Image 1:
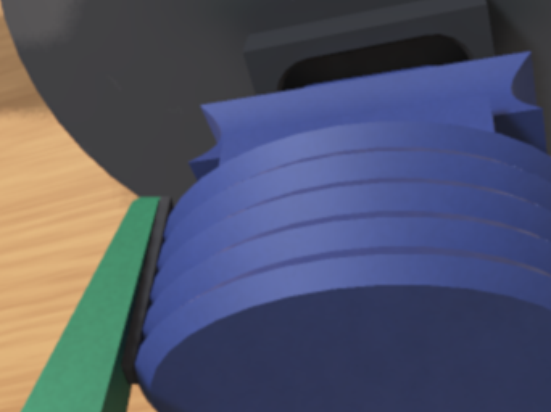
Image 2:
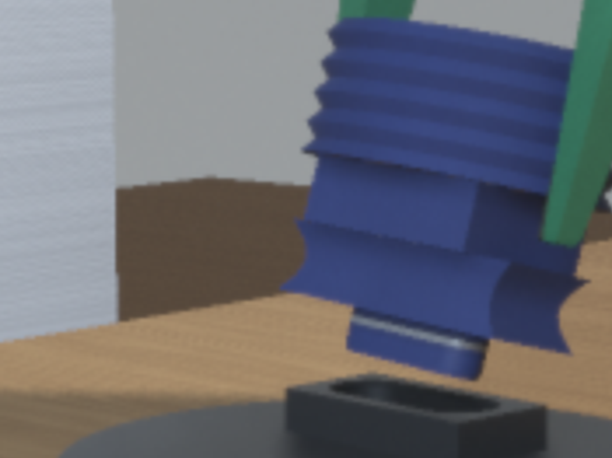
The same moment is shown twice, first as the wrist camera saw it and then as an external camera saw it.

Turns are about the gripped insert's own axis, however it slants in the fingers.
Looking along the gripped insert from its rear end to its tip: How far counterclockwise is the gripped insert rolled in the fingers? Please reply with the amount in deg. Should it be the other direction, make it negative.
+12

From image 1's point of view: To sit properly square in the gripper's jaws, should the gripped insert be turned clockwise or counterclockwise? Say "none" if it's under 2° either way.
clockwise

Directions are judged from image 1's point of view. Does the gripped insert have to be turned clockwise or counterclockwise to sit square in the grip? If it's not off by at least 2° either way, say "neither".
clockwise

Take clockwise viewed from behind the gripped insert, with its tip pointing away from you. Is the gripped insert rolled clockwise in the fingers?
no
